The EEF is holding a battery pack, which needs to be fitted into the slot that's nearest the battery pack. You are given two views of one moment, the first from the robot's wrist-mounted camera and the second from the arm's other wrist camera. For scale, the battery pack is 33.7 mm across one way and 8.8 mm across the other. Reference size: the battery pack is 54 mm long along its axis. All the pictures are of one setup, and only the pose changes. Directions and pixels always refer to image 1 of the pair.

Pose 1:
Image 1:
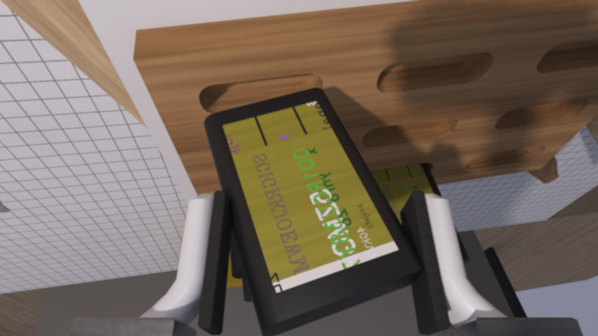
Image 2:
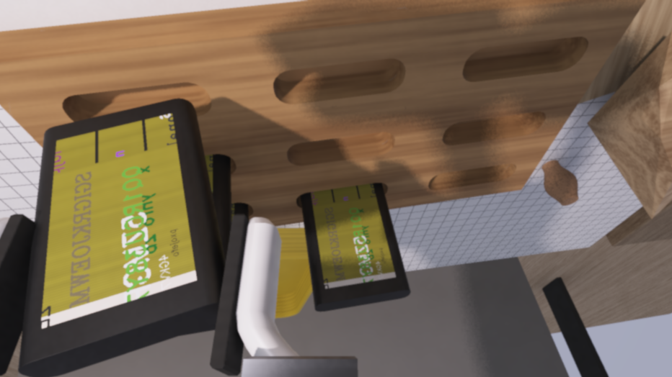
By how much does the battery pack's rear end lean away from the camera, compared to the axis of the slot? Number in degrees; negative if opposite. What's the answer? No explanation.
-2
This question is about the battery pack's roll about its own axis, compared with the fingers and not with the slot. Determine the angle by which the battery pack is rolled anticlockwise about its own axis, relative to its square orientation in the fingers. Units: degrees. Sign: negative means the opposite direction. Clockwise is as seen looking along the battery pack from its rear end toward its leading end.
1
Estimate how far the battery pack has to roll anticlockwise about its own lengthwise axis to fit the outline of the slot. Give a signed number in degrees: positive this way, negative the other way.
0
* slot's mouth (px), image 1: [262, 94]
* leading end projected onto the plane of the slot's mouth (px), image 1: [261, 79]

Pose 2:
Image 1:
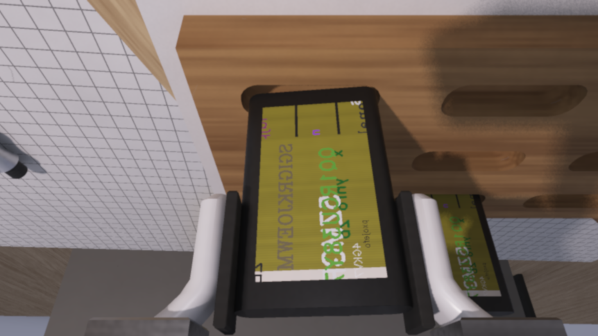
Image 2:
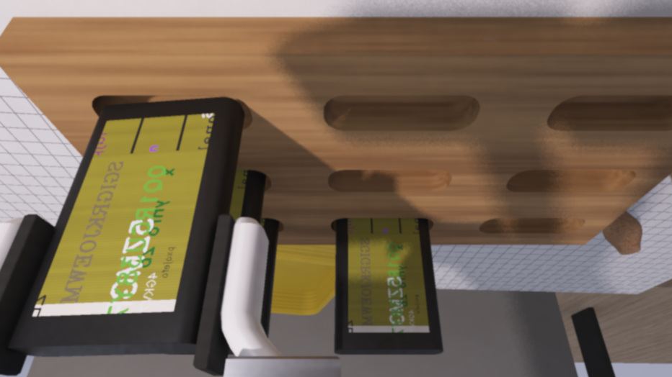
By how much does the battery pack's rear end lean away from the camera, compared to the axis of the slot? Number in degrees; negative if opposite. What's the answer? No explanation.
0
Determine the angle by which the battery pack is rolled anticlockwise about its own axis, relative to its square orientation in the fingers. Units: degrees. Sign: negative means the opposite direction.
5
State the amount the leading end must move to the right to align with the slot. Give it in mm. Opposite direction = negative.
-0.5
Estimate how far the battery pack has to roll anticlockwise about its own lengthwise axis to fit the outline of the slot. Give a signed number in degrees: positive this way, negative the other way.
-5
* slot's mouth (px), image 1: [310, 101]
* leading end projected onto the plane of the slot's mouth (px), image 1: [312, 99]

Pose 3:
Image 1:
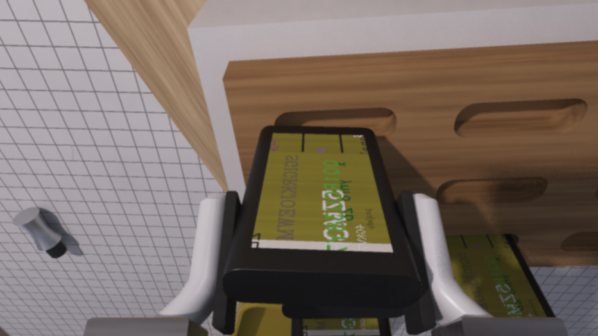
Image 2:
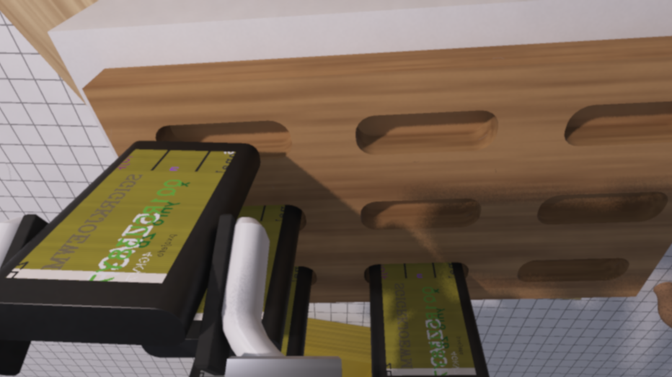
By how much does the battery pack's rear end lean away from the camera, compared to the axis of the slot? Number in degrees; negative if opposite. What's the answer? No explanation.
-7
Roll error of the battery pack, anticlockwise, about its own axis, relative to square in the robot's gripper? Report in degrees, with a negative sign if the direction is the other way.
0
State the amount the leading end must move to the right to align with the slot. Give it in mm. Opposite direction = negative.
5.5
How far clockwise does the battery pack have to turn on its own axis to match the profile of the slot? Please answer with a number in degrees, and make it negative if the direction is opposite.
-4
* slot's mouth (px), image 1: [334, 127]
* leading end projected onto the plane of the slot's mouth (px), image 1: [316, 126]
